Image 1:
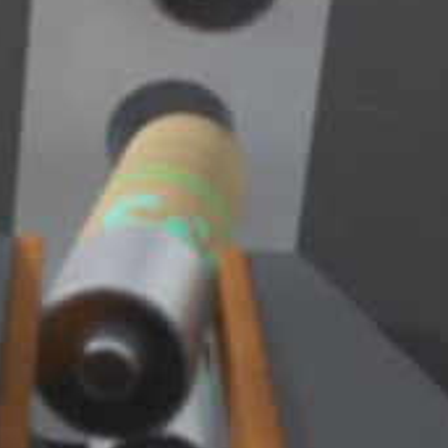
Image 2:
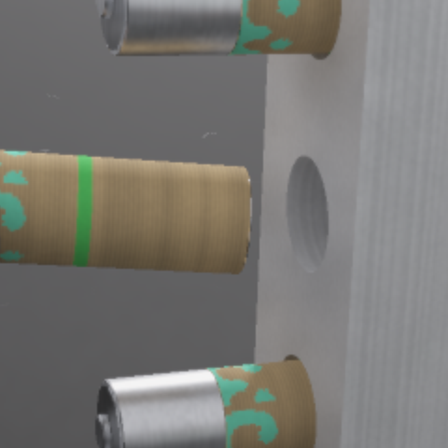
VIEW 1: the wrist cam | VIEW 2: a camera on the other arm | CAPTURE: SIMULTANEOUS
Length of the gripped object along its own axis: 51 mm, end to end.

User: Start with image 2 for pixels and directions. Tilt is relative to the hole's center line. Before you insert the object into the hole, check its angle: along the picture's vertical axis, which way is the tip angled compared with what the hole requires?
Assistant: Down

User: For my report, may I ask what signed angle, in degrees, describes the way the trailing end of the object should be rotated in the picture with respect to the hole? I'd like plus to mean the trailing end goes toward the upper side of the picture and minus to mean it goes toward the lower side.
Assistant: -7°

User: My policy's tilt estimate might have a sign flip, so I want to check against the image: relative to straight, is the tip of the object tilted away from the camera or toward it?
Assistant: The tip is tilted toward the camera.

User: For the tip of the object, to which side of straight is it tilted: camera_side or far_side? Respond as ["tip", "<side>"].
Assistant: ["tip", "camera_side"]

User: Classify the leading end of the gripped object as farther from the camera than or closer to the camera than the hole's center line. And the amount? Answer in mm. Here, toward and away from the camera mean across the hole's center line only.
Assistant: 1.1 mm closer

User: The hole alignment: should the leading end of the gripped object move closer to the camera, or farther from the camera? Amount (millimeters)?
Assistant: 1.1 mm farther
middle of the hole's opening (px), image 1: (171, 141)
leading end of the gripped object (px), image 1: (185, 173)
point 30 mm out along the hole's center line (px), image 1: (185, 253)
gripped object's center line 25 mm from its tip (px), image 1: (153, 253)
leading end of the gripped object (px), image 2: (243, 220)
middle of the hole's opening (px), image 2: (306, 214)
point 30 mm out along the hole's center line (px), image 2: (87, 227)
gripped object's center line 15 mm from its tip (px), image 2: (129, 214)
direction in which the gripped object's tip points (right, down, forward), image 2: [0.96, 0.04, 0.28]
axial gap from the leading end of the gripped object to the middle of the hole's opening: 9.5 mm
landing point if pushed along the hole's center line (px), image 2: (309, 216)
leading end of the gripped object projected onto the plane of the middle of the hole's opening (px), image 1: (181, 142)
